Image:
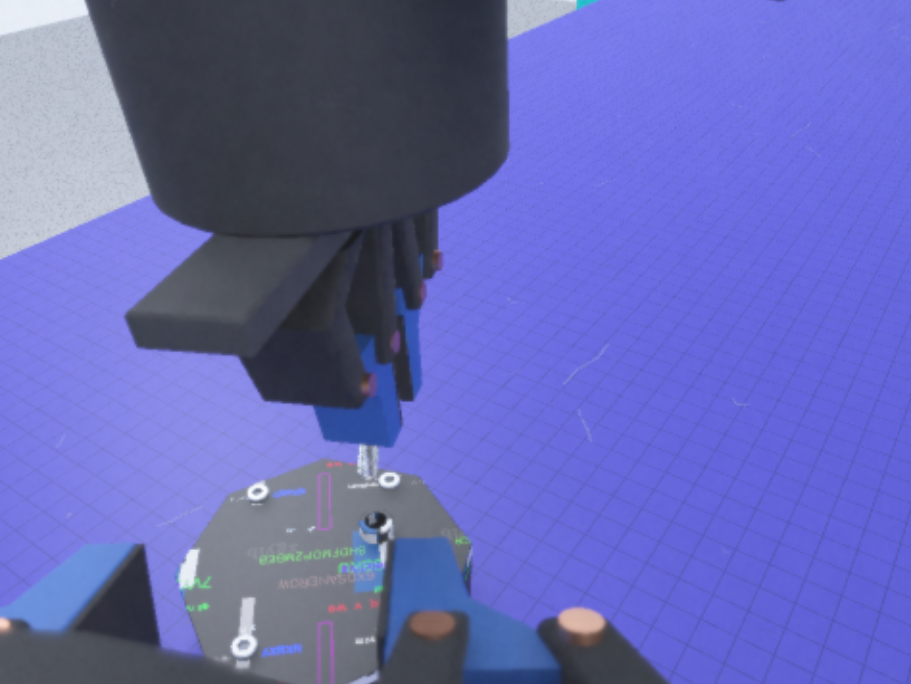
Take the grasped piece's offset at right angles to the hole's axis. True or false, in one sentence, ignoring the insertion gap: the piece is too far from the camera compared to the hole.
True, it is too far from the camera.
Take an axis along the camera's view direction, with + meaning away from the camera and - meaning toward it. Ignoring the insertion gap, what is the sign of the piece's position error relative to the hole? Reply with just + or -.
+
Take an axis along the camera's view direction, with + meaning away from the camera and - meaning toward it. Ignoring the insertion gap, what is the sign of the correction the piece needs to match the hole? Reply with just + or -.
-
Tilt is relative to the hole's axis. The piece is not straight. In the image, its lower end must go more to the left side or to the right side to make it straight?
right
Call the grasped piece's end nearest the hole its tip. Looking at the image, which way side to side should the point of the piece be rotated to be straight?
Right
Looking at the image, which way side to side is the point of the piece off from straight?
Left
